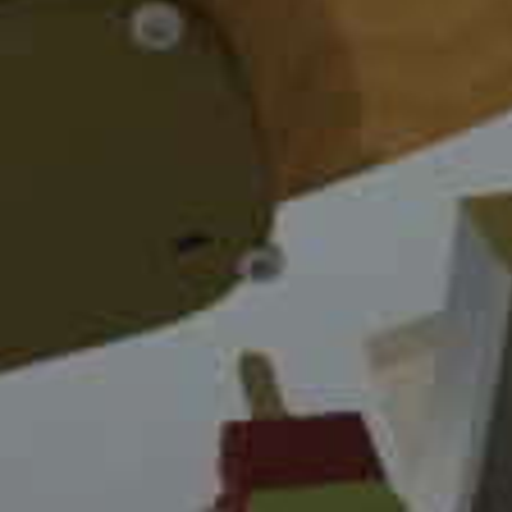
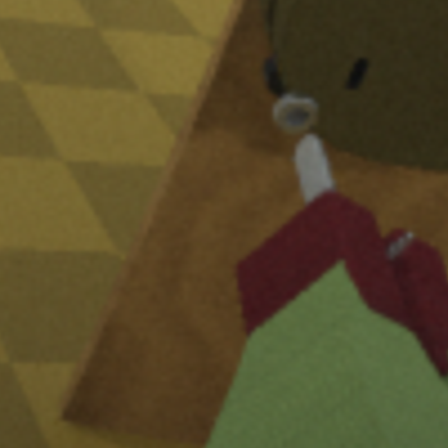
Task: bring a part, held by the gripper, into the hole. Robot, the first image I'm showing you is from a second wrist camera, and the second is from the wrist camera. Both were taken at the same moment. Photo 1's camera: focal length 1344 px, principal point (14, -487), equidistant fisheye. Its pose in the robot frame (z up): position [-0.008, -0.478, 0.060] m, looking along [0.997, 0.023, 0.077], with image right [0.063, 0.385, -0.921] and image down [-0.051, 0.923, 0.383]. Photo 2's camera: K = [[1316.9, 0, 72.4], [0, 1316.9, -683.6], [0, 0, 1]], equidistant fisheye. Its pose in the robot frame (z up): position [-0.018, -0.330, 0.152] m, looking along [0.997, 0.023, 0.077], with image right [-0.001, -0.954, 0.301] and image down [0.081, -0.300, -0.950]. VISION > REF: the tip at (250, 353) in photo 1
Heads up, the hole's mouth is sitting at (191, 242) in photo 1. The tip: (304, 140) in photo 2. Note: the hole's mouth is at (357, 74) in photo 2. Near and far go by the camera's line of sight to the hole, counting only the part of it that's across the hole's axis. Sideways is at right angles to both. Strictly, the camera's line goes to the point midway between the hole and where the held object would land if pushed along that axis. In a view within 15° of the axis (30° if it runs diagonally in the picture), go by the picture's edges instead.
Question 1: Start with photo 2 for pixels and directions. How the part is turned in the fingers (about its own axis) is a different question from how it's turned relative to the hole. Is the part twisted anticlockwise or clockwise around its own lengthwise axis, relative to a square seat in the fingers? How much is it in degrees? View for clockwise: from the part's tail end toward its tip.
Hard to tell from this view: somewhere between 4° clockwise and 33° anticlockwise. A closer look or another angle would help.
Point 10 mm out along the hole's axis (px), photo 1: (195, 290)
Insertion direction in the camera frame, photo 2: [0.00, 0.08, 1.00]
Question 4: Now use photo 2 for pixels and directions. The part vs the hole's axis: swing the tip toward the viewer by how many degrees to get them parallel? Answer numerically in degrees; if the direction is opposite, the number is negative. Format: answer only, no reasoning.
-4
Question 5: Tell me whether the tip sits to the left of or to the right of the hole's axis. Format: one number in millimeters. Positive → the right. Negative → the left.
-8.5
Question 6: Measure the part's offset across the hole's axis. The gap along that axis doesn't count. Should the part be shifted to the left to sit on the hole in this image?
No
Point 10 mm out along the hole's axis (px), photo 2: (374, 112)
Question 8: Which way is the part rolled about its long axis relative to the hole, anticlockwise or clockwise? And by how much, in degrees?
Can't tell exactly from this view: somewhere between 51° clockwise and 14° clockwise. A closer look or another angle would help.
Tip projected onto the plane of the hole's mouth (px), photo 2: (286, 84)
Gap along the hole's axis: 14.1 mm
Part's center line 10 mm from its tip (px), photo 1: (265, 405)
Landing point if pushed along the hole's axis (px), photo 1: (240, 283)
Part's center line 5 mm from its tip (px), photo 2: (311, 164)
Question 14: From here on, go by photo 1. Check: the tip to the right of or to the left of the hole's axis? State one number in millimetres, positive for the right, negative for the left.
5.2
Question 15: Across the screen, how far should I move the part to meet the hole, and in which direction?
5.2 mm to the left
